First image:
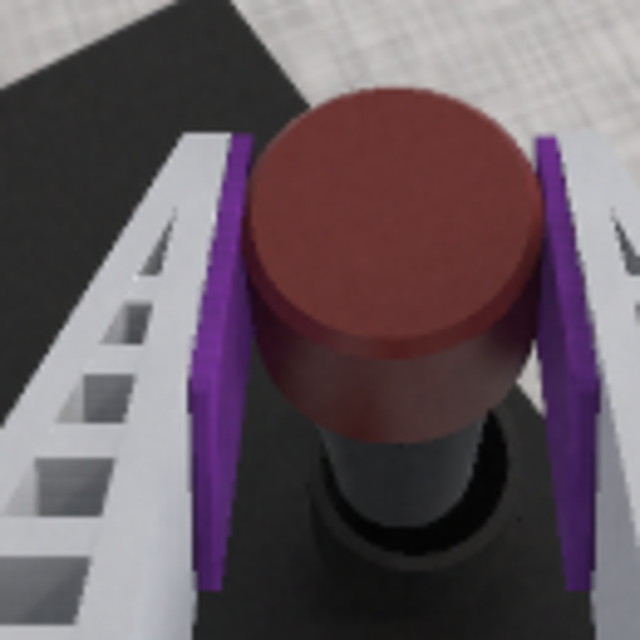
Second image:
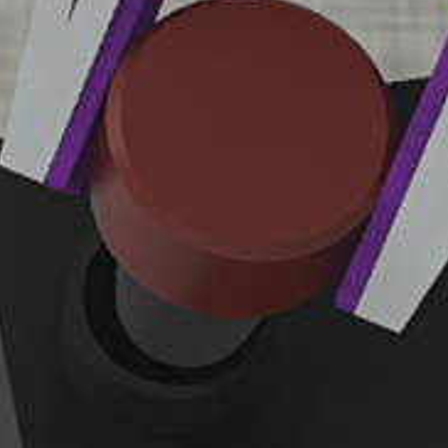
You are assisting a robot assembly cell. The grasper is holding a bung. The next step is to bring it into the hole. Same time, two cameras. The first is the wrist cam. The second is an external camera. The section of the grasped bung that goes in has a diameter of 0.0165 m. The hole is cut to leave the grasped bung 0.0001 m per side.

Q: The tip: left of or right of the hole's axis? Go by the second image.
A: Right
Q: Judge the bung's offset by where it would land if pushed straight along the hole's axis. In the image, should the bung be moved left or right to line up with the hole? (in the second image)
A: Left
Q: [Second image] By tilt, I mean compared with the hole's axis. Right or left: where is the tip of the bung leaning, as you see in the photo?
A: left
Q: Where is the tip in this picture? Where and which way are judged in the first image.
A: (403, 454)
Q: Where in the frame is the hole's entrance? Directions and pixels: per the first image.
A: (414, 457)
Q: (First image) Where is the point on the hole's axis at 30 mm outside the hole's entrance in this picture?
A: (417, 271)
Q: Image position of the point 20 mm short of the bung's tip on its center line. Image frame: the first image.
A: (397, 336)
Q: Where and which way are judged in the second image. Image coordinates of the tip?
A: (185, 301)
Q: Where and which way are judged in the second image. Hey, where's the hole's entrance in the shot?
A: (174, 298)
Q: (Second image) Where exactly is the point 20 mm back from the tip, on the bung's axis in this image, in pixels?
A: (218, 214)
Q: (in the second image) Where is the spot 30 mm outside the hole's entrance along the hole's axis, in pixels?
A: (215, 158)
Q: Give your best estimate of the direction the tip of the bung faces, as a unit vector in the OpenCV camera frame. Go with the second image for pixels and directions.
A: [-0.06, 0.35, 0.94]
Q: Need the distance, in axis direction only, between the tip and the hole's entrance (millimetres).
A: 0.3
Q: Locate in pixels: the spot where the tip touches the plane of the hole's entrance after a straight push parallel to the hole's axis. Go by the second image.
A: (185, 303)
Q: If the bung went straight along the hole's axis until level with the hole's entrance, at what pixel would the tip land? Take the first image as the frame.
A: (403, 456)
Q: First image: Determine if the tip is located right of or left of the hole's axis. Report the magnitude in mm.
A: 1.0 mm left
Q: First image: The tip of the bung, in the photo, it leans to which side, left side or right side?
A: right
